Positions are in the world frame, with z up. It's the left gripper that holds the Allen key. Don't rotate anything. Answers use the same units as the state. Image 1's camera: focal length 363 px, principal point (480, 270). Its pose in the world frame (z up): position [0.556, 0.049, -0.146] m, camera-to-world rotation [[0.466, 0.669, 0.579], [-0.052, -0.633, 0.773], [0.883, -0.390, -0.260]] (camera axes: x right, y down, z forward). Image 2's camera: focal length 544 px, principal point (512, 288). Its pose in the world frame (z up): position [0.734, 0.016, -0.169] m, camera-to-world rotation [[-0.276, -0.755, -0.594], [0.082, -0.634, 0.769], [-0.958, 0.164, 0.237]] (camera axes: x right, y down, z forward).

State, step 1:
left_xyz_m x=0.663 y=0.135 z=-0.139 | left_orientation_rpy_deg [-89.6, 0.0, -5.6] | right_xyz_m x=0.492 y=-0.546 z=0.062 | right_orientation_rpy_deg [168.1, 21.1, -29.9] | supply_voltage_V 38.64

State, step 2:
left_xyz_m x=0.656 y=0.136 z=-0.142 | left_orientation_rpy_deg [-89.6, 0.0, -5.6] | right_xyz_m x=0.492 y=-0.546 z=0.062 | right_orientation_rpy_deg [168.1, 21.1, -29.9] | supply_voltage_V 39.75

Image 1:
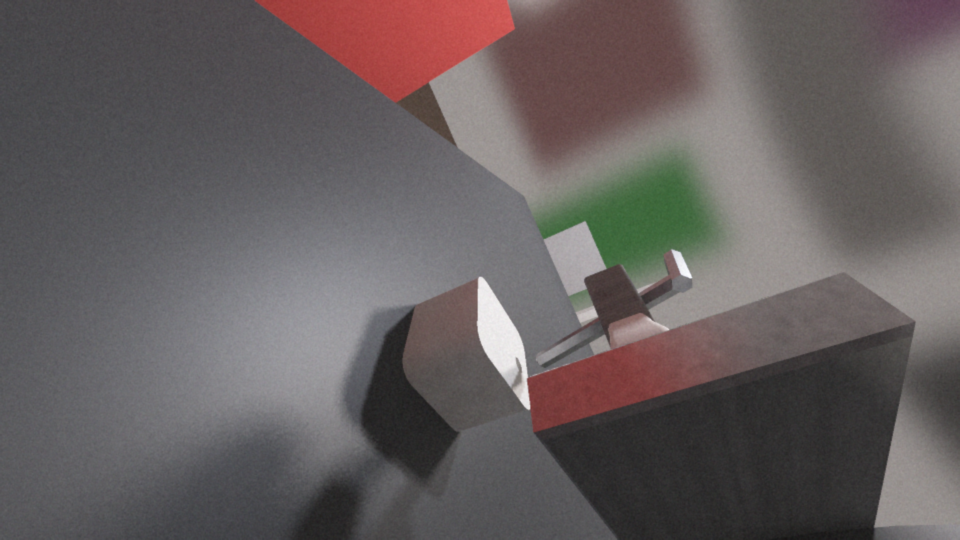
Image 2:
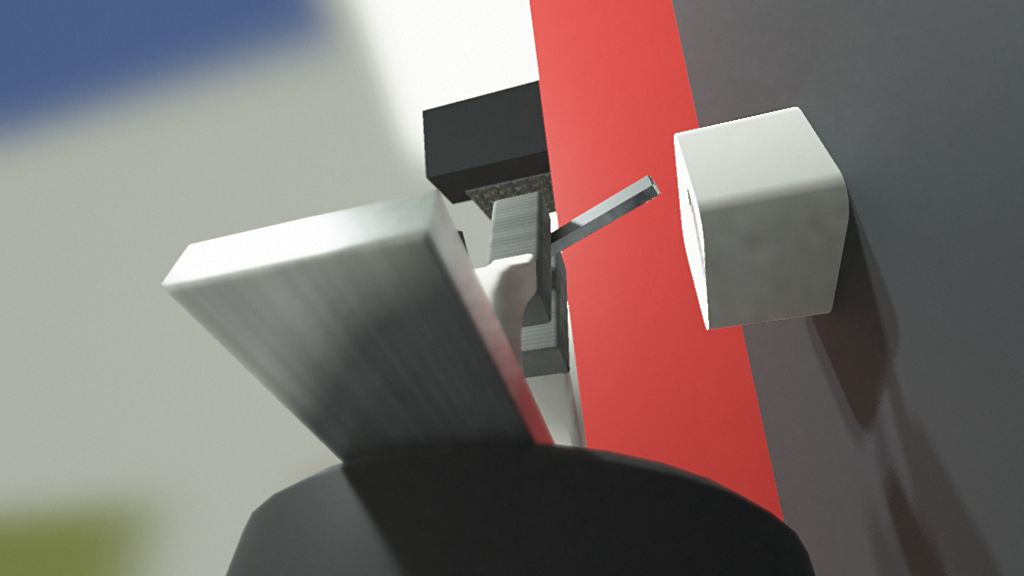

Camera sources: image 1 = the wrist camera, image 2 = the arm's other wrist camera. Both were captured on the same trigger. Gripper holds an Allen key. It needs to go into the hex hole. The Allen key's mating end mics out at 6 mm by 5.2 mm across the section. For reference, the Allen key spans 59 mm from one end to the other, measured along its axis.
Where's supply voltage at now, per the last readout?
39.75 V
